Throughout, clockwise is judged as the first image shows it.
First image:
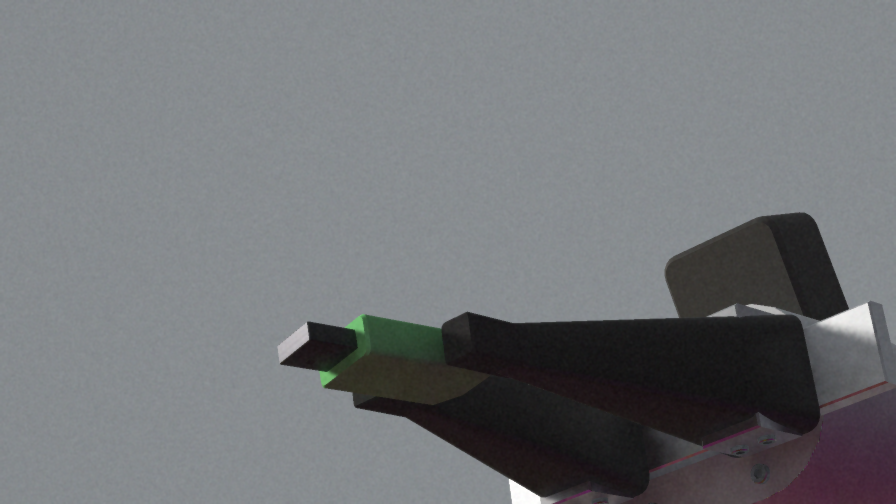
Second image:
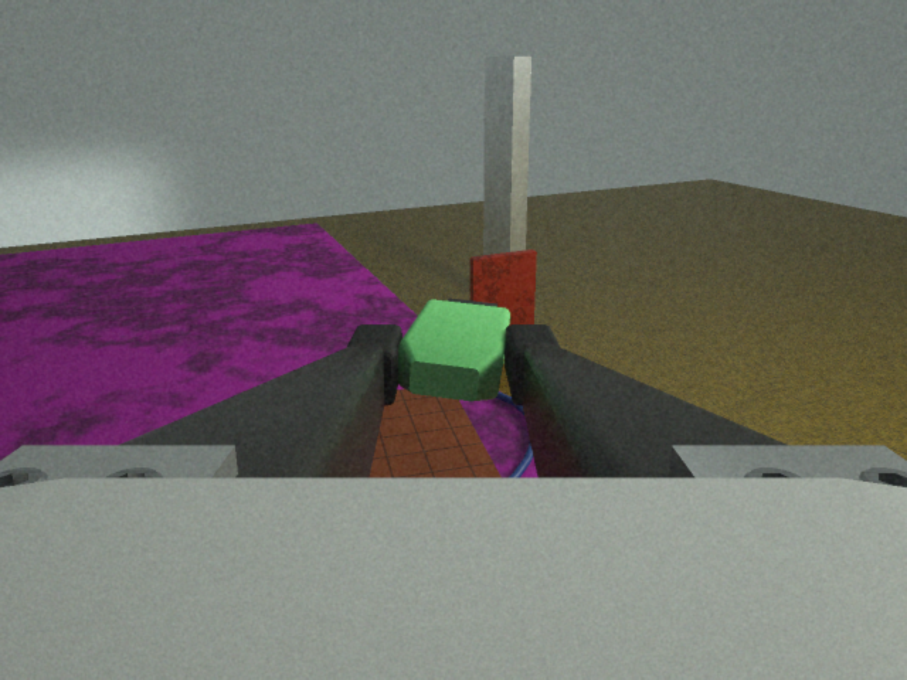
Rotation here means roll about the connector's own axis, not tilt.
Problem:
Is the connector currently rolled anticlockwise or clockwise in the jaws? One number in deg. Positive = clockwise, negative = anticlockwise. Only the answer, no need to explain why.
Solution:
-5
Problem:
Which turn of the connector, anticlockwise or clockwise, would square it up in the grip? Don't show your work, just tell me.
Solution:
Clockwise
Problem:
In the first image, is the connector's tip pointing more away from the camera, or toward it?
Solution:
Toward
